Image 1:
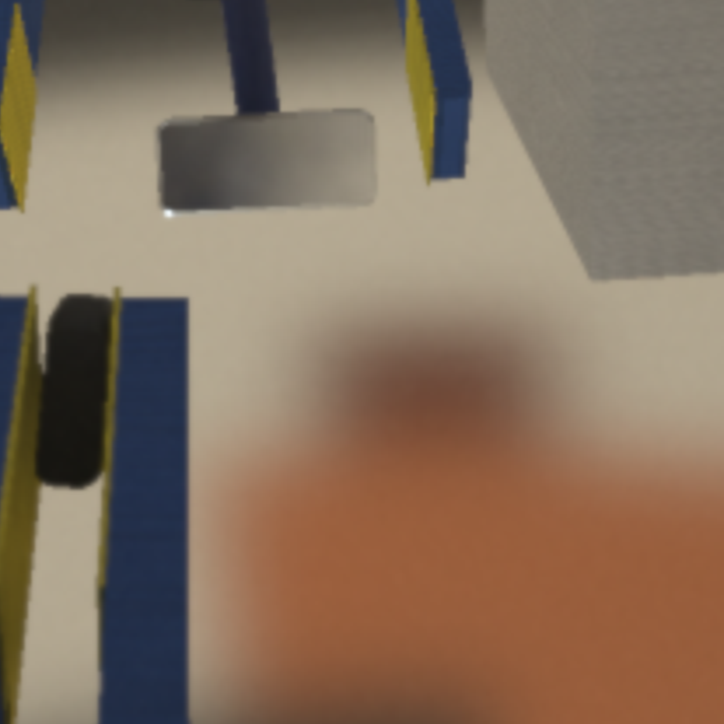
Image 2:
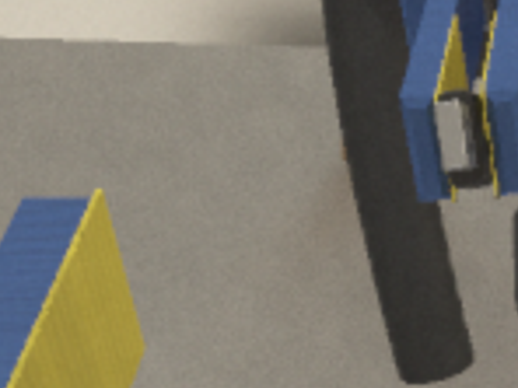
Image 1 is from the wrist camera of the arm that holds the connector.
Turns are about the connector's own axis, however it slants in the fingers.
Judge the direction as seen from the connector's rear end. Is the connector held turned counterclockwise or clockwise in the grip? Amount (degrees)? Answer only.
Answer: clockwise, 4.6 degrees
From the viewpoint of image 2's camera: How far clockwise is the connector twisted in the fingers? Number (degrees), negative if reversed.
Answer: -4.6
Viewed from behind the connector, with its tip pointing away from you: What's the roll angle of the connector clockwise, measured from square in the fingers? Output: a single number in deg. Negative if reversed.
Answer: 4.6
